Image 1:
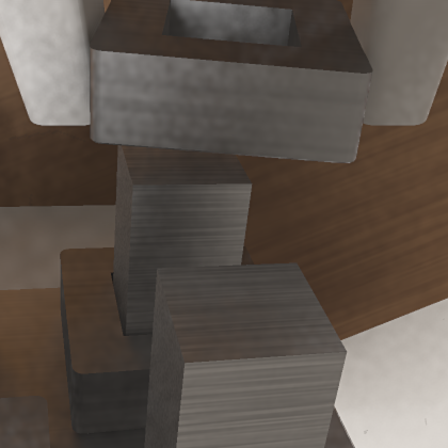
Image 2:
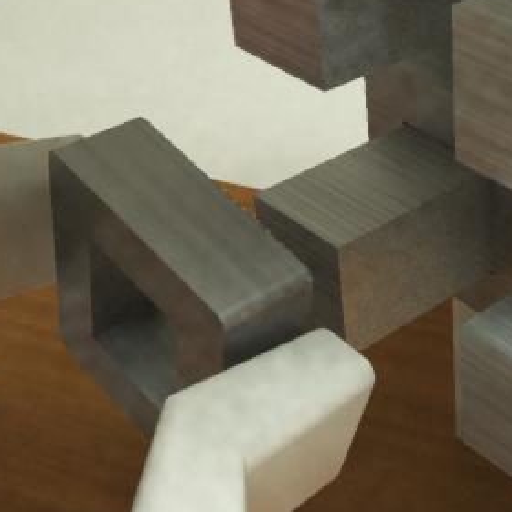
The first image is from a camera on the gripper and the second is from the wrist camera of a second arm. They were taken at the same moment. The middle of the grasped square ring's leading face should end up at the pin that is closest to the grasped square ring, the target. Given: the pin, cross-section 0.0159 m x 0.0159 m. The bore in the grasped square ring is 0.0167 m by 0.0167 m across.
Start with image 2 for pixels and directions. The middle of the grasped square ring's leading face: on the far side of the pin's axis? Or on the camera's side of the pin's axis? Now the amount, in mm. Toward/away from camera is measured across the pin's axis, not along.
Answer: Far side, 4.1 mm
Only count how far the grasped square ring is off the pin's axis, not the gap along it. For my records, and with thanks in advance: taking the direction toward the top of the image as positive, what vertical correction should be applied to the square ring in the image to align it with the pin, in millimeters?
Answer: -3.2 mm
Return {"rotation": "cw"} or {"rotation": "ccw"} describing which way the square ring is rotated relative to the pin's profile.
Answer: {"rotation": "cw"}
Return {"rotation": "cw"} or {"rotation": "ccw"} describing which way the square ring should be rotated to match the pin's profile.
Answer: {"rotation": "ccw"}
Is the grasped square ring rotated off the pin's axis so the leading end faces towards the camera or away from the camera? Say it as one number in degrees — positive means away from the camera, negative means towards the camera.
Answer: +1
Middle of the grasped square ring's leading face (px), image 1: [224, 104]
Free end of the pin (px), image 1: [182, 158]
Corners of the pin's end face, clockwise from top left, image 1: [118, 135], [224, 135], [252, 183], [132, 185]
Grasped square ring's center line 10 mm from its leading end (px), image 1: [230, 31]
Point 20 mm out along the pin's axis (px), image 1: [194, 13]
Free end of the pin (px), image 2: [299, 276]
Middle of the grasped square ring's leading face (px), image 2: [217, 288]
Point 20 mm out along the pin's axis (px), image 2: [149, 356]
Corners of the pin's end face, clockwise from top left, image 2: [253, 194], [337, 248], [347, 359], [266, 301]
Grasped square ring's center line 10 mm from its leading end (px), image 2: [142, 327]
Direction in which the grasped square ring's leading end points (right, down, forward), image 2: [0.67, -0.35, 0.66]
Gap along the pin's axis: 7.9 mm
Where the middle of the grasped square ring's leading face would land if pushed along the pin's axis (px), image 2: [273, 260]
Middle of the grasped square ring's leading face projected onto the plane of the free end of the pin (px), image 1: [218, 157]
